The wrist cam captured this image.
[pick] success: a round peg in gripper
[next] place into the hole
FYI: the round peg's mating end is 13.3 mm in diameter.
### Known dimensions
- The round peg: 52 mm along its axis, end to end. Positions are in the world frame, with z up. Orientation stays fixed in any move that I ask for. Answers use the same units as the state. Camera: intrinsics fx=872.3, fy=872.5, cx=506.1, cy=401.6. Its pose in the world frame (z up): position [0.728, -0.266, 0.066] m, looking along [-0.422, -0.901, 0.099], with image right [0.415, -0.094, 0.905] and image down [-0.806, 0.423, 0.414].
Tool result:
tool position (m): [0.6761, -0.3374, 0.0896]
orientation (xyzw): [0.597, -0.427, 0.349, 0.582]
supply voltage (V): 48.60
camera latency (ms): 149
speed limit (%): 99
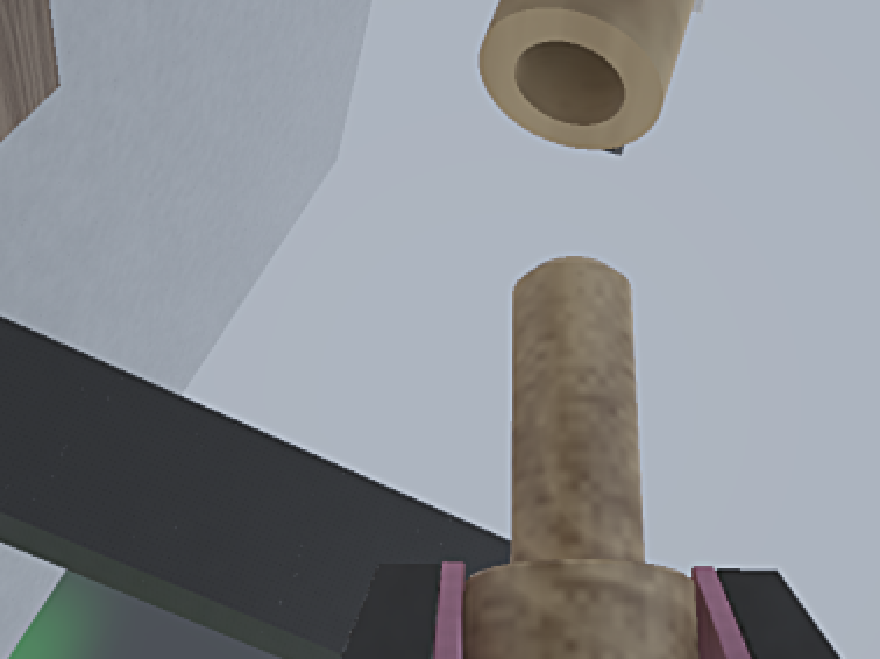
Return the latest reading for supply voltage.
48.60 V
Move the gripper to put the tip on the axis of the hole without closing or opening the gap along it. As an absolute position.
[0.6738, -0.3390, 0.0822]
